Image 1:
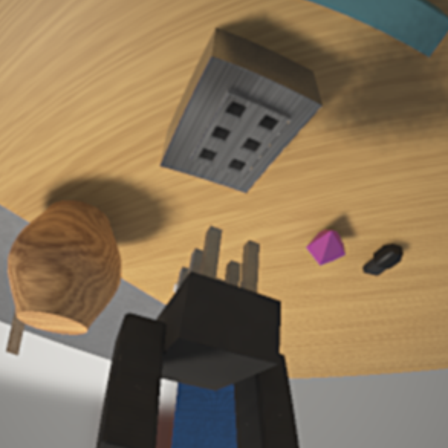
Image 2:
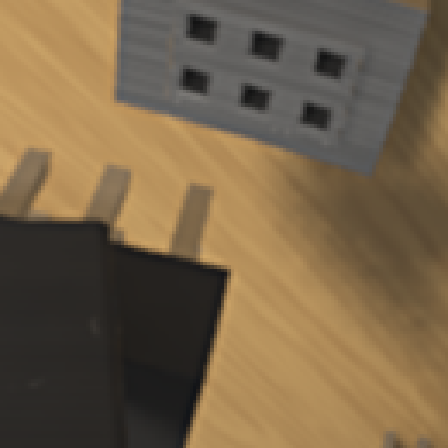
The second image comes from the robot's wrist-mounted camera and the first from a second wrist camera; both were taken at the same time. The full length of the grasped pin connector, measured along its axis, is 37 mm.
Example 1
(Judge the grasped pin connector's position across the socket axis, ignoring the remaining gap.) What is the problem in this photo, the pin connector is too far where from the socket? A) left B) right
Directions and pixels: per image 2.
A
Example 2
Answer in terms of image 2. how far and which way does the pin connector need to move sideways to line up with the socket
12.7 mm right
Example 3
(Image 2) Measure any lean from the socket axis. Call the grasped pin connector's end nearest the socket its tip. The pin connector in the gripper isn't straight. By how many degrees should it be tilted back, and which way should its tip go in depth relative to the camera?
6°, tip toward the camera
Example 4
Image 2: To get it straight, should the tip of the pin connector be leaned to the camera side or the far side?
Lean it 6° to the camera side.
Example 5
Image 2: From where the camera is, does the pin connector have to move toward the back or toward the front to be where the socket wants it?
front
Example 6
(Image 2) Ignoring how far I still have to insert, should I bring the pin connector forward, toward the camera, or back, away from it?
I should bring it forward.
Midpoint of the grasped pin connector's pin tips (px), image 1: (216, 258)
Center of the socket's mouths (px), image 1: (237, 140)
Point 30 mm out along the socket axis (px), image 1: (234, 206)
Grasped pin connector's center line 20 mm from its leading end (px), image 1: (209, 315)
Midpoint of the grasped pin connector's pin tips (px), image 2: (115, 207)
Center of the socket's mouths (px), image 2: (259, 75)
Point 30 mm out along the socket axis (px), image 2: (219, 180)
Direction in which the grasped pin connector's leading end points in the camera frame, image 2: [0.32, -0.69, 0.65]
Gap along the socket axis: 41.5 mm
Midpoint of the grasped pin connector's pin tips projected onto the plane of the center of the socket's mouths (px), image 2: (191, 59)
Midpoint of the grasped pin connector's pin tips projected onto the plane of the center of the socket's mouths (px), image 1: (223, 163)
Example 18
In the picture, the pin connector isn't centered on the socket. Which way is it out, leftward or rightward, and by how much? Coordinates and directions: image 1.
Leftward, 4.6 mm
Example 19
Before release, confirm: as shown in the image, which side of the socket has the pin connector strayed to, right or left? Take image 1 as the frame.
Left
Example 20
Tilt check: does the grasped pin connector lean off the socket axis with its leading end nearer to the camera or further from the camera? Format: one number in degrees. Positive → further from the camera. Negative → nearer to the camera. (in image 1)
7
